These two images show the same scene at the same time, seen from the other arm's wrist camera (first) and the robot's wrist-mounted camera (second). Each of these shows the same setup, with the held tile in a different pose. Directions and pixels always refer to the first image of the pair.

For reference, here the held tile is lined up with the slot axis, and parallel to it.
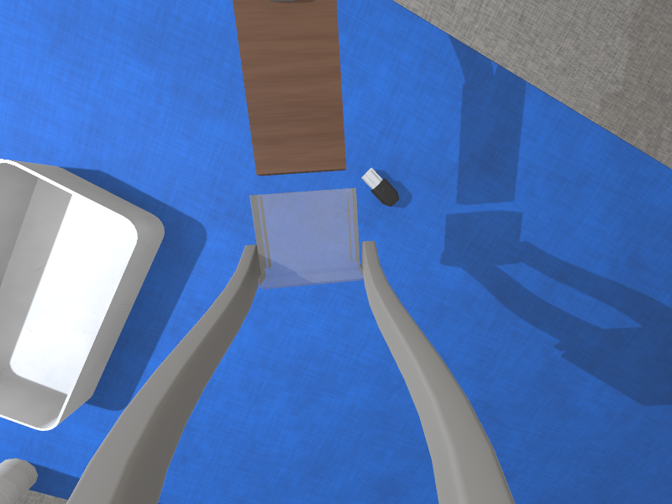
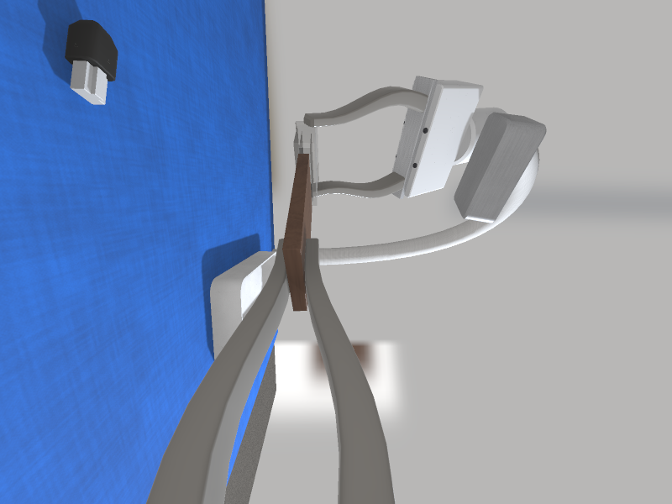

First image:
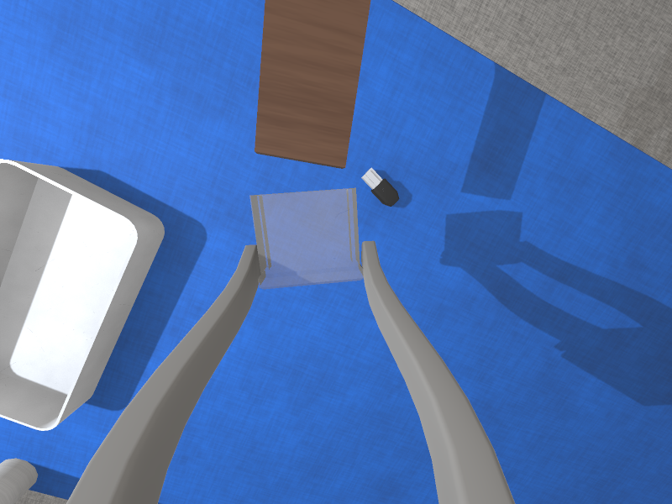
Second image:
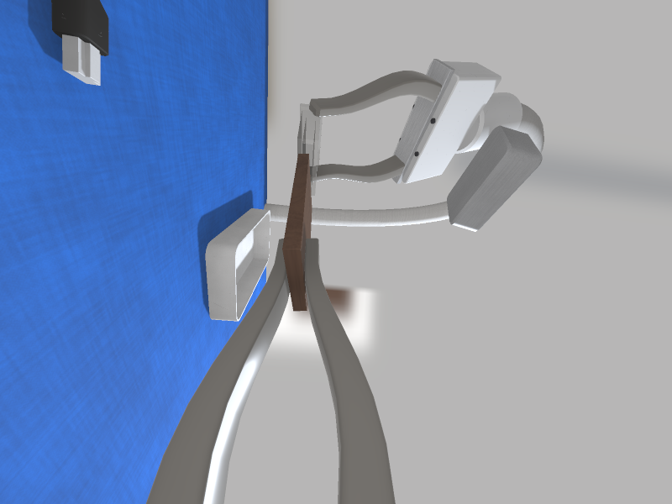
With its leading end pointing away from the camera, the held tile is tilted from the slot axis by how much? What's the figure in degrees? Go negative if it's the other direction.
2

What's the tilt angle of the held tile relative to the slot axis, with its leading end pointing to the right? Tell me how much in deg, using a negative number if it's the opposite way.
-12

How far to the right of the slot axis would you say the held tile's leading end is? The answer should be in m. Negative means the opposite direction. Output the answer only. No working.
0.0001

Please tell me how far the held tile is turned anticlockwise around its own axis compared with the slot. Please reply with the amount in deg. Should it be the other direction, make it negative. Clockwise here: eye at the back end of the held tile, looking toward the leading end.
5

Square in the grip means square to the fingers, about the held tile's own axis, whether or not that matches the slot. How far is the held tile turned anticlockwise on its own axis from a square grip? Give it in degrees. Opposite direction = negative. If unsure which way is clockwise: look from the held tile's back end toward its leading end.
0

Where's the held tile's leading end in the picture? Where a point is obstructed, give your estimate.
(301, 160)

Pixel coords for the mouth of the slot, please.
(304, 191)

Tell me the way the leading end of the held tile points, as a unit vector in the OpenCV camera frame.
[-0.15, 0.96, 0.23]

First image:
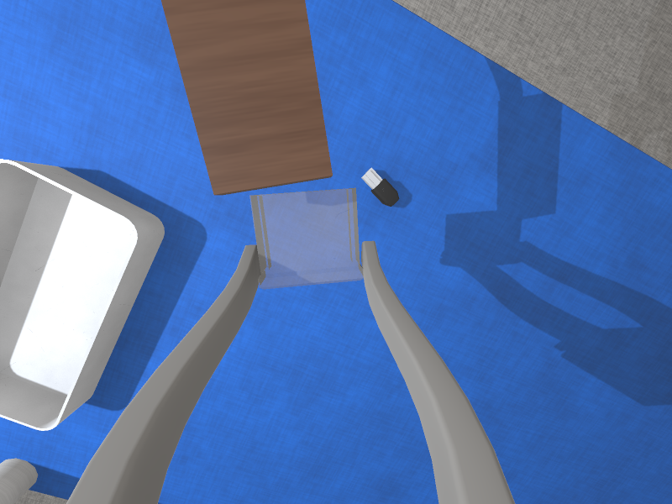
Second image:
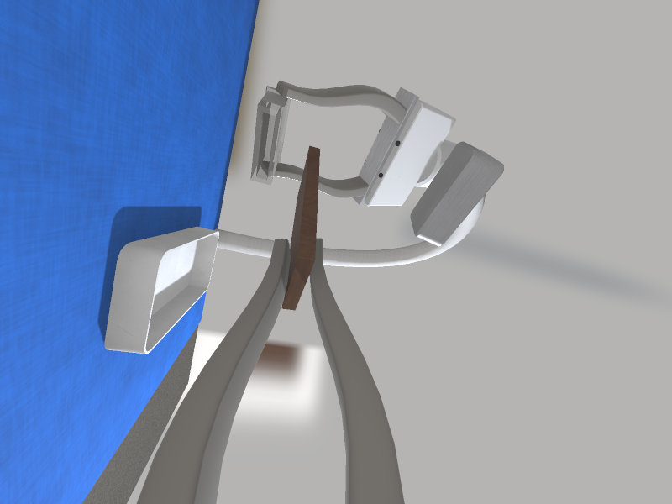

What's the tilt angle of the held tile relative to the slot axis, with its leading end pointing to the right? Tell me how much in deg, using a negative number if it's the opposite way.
5

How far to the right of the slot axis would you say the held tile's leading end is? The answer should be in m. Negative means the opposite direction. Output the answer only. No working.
-0.0113

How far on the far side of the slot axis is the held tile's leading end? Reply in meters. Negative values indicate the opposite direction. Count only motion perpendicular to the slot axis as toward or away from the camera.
-0.0290

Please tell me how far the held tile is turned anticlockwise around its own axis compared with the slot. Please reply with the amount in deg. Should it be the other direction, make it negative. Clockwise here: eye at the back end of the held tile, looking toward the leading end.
1

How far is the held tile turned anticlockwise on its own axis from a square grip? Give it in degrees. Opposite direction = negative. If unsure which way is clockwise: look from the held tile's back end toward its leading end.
-16

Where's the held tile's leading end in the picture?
(275, 185)

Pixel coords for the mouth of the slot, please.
(304, 191)

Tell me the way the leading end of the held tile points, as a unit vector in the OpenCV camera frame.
[0.16, 0.96, 0.23]

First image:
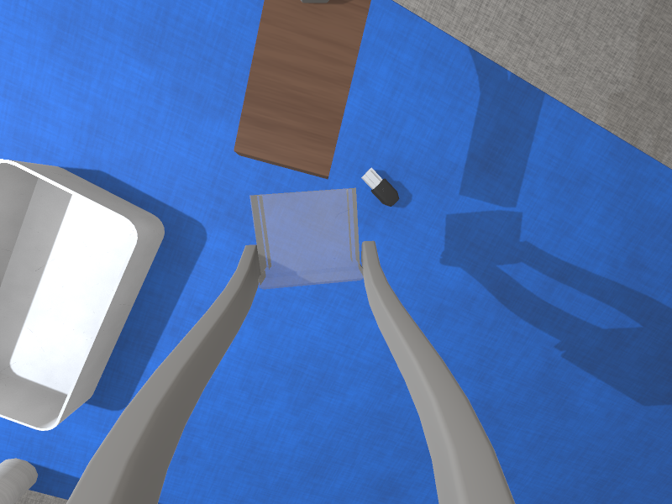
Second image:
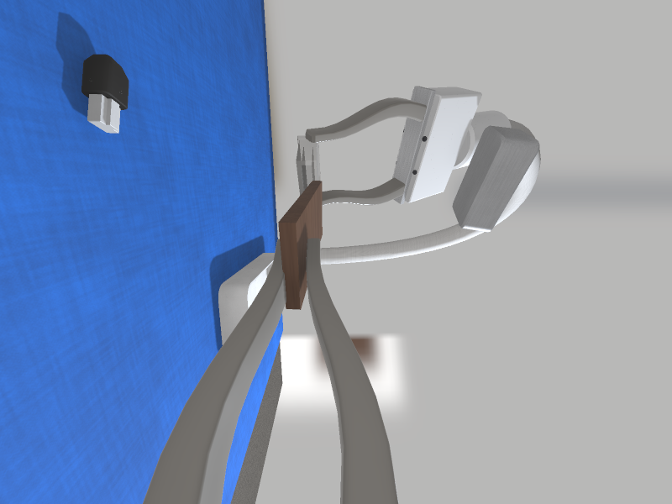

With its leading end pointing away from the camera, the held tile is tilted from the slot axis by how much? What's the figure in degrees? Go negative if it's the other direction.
-4

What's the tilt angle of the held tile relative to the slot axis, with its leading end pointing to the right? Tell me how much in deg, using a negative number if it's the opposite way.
-19

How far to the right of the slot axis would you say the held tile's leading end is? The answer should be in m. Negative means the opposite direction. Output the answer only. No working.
-0.0084

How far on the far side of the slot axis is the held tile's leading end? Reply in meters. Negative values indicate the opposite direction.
-0.0058

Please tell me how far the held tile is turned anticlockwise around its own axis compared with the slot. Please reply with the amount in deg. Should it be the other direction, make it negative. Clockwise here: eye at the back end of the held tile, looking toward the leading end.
-1

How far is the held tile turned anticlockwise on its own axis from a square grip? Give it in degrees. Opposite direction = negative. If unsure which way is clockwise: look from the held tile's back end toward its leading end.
-1

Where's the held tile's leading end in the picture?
(283, 165)

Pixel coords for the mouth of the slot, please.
(304, 191)

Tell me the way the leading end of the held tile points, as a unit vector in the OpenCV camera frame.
[-0.24, 0.97, 0.09]

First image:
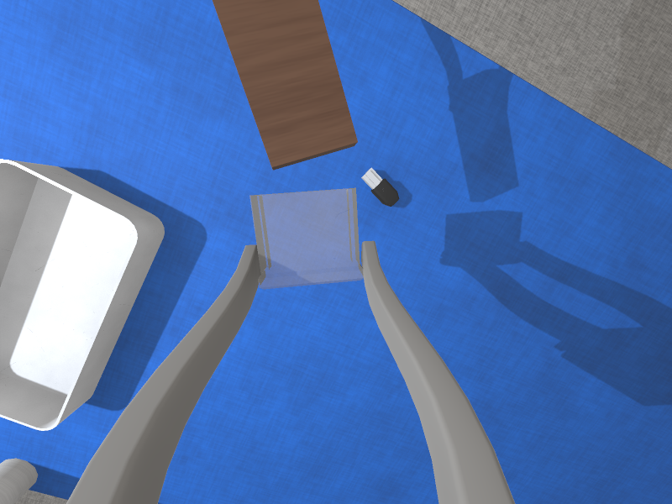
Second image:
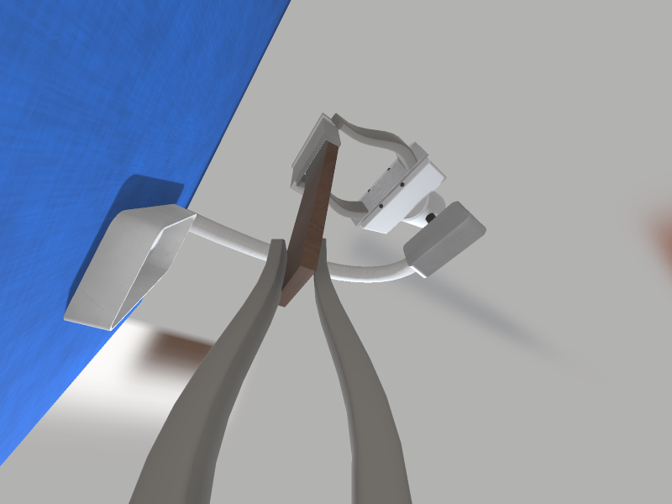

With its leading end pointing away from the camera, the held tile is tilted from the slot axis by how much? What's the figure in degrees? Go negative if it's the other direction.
-2

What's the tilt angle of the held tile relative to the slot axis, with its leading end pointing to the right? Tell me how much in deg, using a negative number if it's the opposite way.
14

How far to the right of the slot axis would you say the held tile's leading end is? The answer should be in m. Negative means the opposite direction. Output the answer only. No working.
0.0067

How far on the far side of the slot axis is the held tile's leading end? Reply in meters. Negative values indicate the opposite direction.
-0.0009

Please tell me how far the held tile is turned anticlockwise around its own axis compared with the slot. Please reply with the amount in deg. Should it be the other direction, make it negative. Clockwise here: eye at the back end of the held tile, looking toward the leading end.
8

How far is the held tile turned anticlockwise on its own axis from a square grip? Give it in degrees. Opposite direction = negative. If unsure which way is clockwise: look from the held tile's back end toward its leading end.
-25

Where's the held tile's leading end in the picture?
(315, 156)

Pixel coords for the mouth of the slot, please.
(304, 191)

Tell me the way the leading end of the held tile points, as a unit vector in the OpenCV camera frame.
[0.30, 0.93, 0.20]

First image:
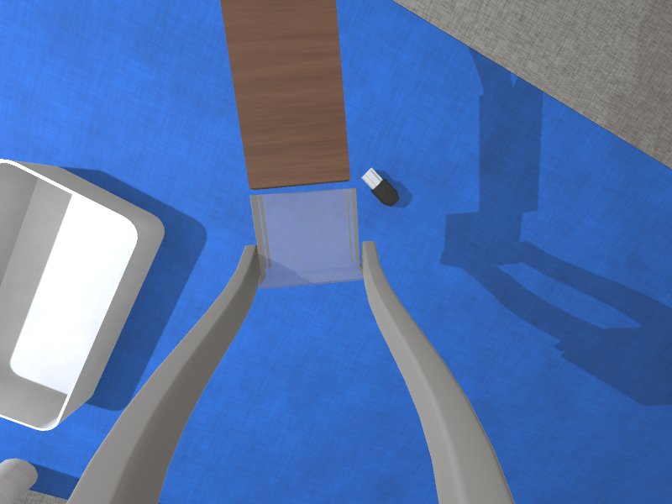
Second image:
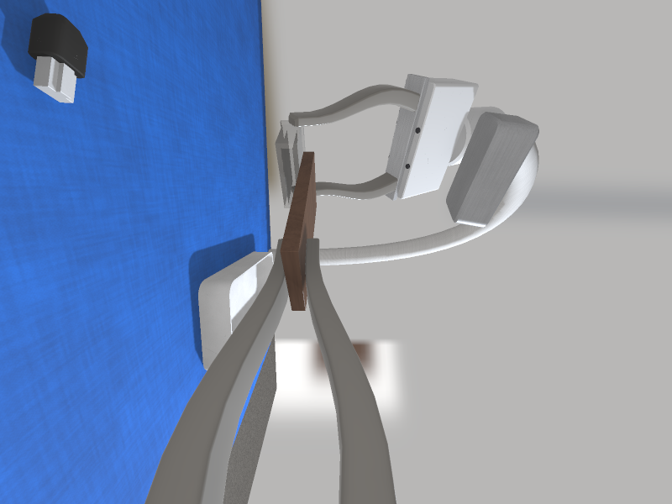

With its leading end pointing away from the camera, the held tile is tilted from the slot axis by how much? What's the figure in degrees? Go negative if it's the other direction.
-2

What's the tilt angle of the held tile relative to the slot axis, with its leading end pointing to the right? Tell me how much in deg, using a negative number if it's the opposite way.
1

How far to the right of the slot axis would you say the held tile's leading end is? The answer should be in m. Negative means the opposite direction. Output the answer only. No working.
-0.0011

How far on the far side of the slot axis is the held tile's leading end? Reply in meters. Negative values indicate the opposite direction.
-0.0143

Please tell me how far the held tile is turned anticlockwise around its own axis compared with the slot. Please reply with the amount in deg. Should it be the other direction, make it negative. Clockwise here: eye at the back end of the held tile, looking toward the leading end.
0

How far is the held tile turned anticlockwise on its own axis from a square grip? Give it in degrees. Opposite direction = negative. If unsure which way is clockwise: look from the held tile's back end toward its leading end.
0

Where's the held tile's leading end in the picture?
(301, 185)

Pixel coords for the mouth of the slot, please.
(304, 191)

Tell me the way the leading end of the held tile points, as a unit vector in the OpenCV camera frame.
[0.09, 0.98, 0.18]
